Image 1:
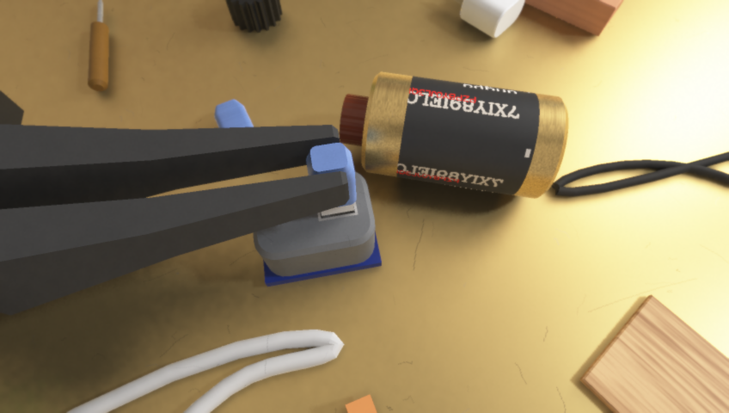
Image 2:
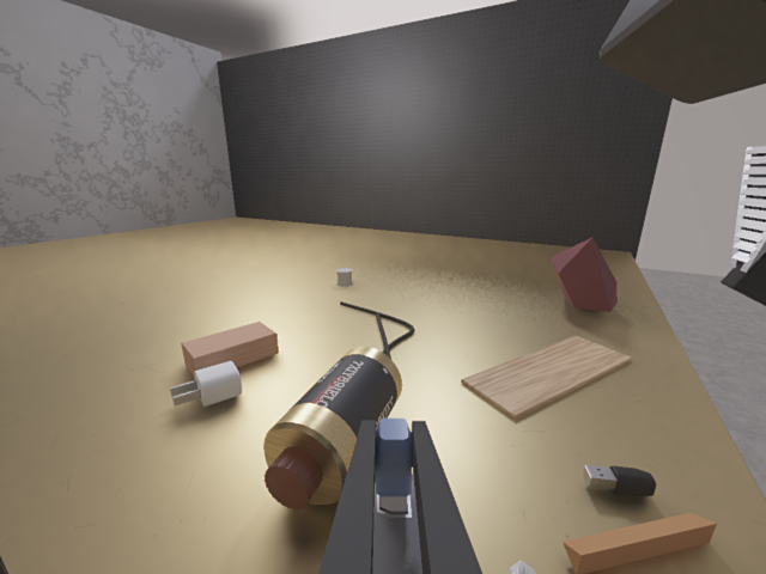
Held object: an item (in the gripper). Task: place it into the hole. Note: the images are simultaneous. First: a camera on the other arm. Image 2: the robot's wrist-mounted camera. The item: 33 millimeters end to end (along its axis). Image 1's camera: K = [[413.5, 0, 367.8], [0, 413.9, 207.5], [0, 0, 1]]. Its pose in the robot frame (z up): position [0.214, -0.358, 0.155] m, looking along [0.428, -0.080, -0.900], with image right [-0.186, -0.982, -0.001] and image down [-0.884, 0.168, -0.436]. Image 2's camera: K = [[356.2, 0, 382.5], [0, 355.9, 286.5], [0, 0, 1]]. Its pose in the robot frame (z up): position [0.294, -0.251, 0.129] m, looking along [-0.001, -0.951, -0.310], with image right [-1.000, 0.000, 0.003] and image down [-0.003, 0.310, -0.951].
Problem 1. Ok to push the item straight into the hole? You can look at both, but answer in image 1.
Yes. It's lined up and straight, so slide it straight in.
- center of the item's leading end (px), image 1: (336, 201)
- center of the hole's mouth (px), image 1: (336, 203)
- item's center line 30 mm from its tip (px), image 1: (329, 161)
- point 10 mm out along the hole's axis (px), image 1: (334, 191)
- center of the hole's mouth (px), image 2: (393, 499)
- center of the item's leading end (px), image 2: (393, 496)
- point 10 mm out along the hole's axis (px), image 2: (393, 479)
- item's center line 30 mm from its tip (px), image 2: (393, 434)
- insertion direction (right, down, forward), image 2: [0.00, 0.95, 0.31]
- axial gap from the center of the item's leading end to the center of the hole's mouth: 1 mm
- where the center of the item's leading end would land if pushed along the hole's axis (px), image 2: (393, 498)
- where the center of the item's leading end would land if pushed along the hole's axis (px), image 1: (336, 203)
